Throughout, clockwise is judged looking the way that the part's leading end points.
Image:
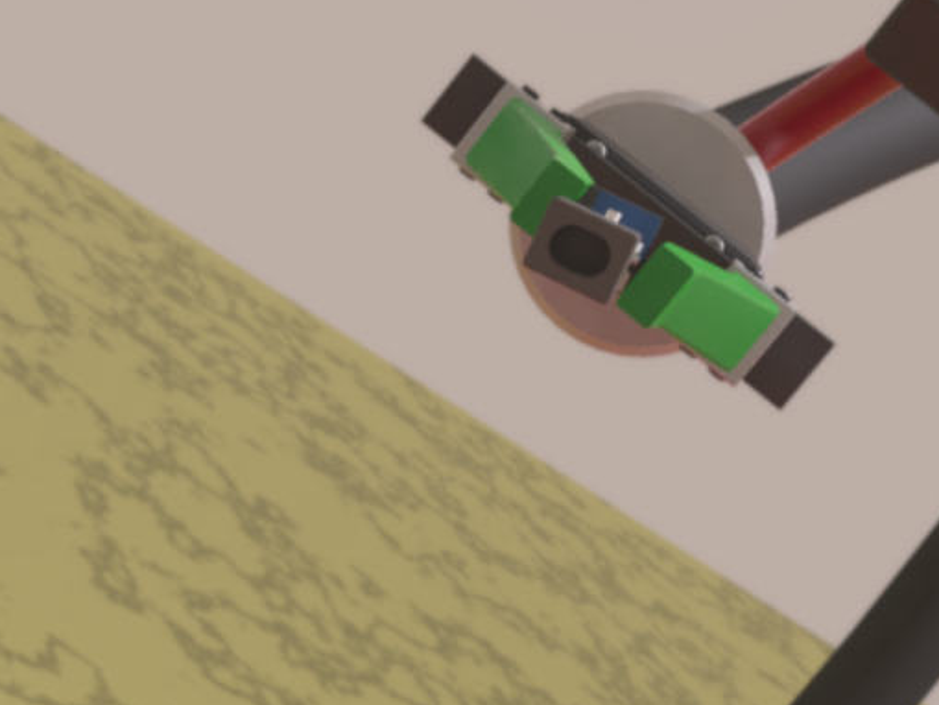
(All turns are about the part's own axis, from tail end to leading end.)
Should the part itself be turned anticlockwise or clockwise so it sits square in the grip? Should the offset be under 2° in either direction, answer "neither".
Anticlockwise

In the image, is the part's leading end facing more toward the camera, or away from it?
Toward

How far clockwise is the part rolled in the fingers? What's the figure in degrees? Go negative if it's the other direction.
13
